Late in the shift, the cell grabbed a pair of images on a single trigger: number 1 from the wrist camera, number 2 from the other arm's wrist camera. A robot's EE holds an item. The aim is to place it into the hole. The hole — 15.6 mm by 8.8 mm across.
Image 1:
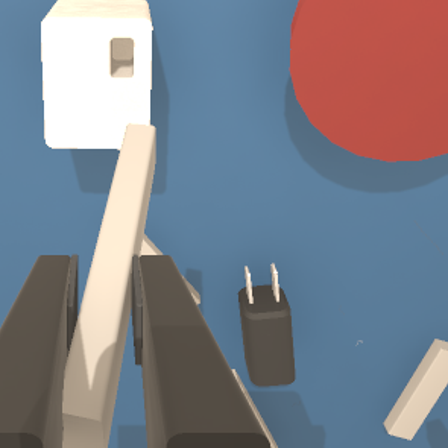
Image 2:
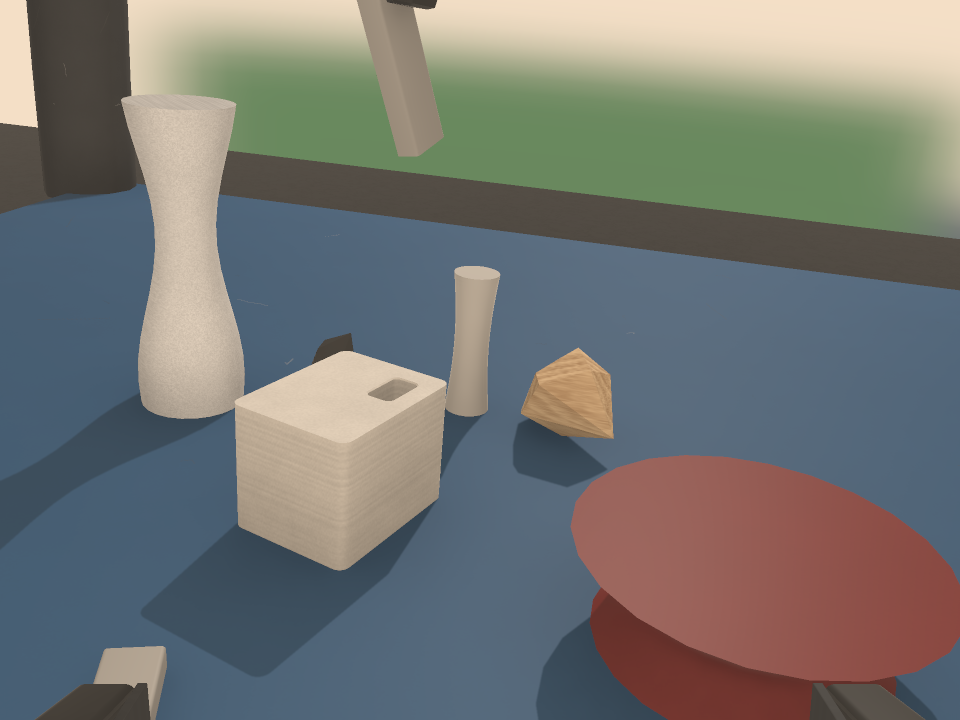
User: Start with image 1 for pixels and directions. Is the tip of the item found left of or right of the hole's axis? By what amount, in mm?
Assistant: 6 mm right

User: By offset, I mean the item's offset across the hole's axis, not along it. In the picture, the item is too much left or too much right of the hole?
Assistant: Too much right
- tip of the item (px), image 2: (421, 146)
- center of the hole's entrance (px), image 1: (121, 58)
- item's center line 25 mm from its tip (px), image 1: (123, 231)
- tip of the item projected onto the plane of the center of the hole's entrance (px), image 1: (137, 59)

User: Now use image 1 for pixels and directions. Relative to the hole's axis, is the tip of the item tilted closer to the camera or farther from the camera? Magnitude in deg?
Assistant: 17° closer

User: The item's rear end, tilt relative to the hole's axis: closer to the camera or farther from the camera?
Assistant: farther
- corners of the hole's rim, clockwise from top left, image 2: (365, 393), (395, 376), (419, 384), (389, 401)
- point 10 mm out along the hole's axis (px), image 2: (394, 358)
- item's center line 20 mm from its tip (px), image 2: (402, 71)
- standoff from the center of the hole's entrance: 73 mm
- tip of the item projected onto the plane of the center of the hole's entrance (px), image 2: (408, 394)
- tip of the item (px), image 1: (141, 146)
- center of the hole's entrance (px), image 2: (392, 388)
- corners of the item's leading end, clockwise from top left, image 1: (126, 122), (156, 125), (155, 168), (127, 165)
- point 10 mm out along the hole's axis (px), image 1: (121, 66)

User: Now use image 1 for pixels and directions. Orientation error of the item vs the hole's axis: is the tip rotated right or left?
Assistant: right

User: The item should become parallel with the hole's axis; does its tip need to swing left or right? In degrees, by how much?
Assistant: 9° left

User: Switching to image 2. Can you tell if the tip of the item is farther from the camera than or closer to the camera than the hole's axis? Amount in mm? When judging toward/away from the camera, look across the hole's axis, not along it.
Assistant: 3 mm closer

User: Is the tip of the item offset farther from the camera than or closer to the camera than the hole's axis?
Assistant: closer
